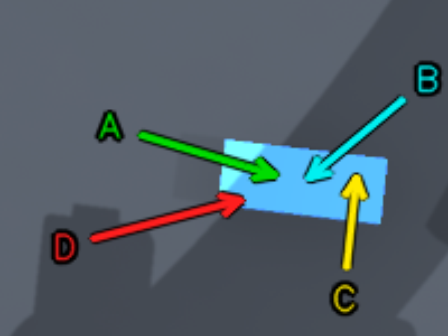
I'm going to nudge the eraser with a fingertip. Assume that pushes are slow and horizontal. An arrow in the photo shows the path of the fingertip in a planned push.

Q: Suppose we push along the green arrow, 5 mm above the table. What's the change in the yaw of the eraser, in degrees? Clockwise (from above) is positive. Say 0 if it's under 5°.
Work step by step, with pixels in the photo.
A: The push goes from [141, 135] to [273, 174].
In the photo, it goes mostly right.
The center of mass is at [301, 182].
The push's line passes through the center of mass.
Pushing right, through the center of mass, slides it with almost no turn.
Answer: 0
